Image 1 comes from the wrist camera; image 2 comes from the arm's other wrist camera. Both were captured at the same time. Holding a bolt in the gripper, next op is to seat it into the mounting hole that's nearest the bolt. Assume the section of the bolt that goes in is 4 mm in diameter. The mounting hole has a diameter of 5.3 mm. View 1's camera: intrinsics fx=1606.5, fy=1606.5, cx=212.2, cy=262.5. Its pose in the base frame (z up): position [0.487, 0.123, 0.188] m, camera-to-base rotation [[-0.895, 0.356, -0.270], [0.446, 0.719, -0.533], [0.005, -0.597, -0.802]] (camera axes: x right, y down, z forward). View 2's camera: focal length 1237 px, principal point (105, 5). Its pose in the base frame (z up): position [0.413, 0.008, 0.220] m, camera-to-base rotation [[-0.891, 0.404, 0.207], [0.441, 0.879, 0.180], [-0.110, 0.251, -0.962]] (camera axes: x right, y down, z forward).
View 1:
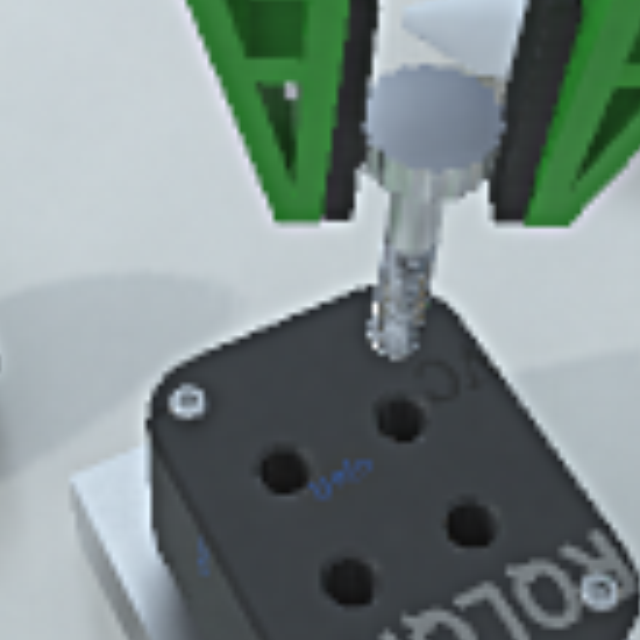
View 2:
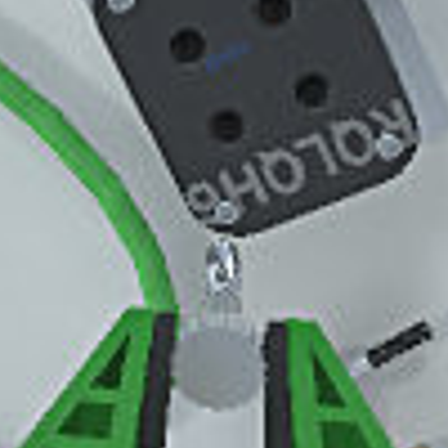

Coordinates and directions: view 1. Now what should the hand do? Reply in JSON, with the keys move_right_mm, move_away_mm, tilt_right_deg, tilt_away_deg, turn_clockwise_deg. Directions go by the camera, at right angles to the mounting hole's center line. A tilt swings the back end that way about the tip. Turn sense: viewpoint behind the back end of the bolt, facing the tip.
{"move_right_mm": -0.1, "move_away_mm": 0.0, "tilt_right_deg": 0, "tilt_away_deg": 0, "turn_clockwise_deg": 0}
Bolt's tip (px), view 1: (394, 337)
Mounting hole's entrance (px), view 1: (351, 580)
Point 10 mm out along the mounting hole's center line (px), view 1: (359, 534)
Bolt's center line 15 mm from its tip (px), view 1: (414, 218)
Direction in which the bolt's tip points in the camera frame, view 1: [0.00, 0.60, 0.80]
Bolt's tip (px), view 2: (223, 253)
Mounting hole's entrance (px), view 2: (227, 128)
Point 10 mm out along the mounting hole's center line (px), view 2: (226, 152)
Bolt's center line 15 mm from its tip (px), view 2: (220, 315)
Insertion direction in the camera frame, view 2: [0.11, -0.25, 0.96]
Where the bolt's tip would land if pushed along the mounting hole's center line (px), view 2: (228, 128)
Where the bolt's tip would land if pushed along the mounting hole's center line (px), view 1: (352, 580)
